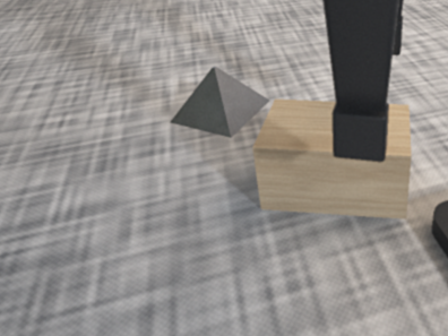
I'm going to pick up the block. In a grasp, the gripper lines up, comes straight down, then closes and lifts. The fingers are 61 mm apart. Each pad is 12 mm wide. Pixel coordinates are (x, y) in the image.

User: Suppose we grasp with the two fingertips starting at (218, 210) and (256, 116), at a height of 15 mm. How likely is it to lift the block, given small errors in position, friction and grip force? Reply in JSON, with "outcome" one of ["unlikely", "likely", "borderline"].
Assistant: {"outcome": "unlikely"}
